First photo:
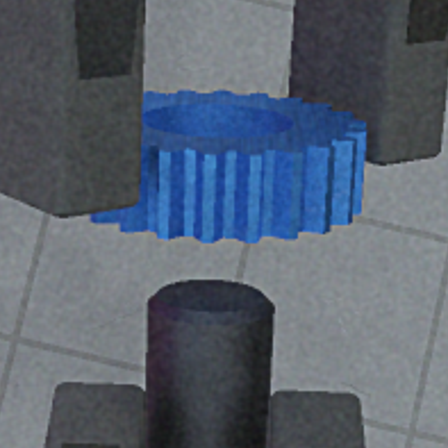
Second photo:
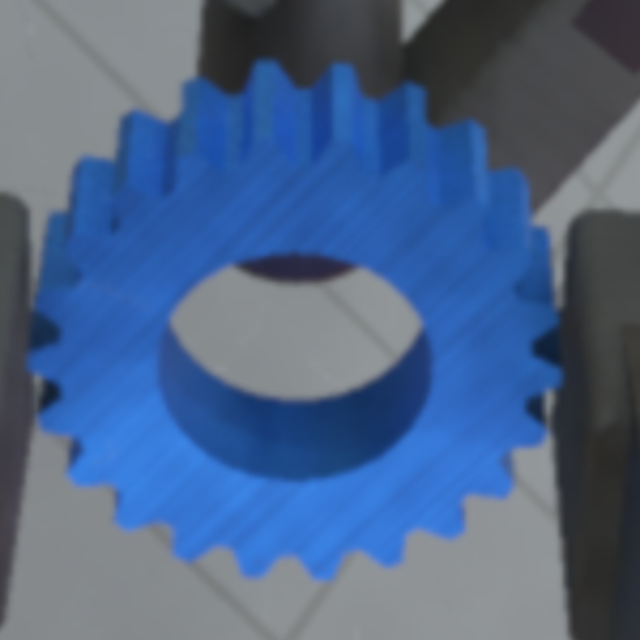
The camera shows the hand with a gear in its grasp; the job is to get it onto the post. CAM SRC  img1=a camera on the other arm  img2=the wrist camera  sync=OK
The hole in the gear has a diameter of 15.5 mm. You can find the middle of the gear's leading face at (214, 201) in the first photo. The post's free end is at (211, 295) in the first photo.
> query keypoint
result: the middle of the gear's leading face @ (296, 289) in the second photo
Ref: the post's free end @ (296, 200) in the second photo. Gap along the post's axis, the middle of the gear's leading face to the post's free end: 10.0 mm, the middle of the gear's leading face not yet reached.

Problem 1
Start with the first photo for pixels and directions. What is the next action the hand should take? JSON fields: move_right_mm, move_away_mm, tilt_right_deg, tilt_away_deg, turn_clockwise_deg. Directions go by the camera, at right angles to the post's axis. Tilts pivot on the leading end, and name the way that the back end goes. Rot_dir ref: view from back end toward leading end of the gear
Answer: {"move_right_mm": 0.0, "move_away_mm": 0.2, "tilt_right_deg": 0, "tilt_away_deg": 0, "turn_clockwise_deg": 0}
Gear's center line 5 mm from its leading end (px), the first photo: (216, 153)
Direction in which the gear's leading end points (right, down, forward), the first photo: [-0.03, 0.91, 0.42]
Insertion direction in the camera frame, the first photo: [-0.04, 0.91, 0.41]
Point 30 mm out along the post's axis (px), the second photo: (287, 496)
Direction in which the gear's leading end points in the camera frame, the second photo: [0.00, -0.61, 0.79]
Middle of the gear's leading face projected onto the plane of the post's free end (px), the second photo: (298, 199)
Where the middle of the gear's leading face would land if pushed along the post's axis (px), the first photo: (211, 295)

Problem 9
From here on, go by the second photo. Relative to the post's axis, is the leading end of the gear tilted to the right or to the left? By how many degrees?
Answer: 0 degrees

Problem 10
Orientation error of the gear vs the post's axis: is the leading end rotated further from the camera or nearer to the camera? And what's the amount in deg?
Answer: 0 degrees
